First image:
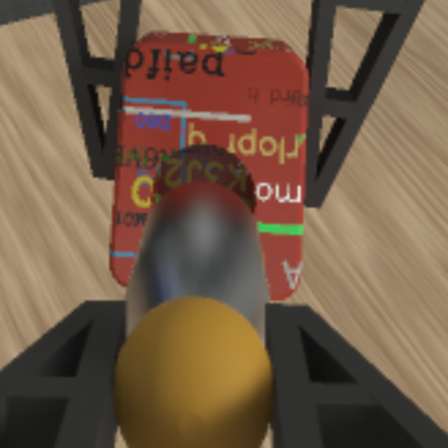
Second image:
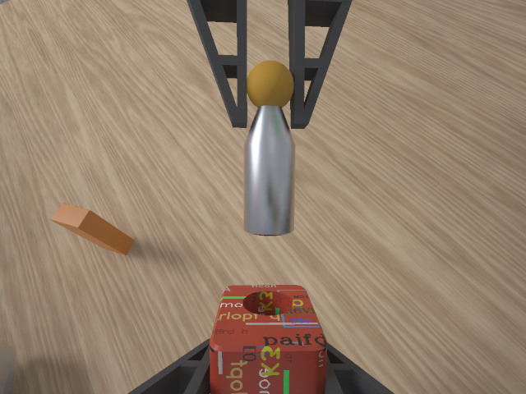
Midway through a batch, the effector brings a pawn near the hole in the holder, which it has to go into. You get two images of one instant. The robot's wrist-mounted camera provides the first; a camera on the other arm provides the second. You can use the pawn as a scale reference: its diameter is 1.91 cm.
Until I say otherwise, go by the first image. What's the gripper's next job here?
It's lined up and straight, so guide it straight in.
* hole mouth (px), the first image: (203, 199)
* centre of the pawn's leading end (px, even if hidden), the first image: (201, 243)
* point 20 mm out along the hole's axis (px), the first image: (201, 228)
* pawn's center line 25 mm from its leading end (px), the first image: (198, 297)
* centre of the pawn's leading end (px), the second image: (268, 230)
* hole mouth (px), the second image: (268, 302)
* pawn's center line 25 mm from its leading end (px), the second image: (269, 163)
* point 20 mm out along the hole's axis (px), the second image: (268, 252)
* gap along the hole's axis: 28.7 mm
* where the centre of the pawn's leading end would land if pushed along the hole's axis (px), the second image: (268, 302)
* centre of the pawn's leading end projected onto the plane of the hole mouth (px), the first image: (203, 199)
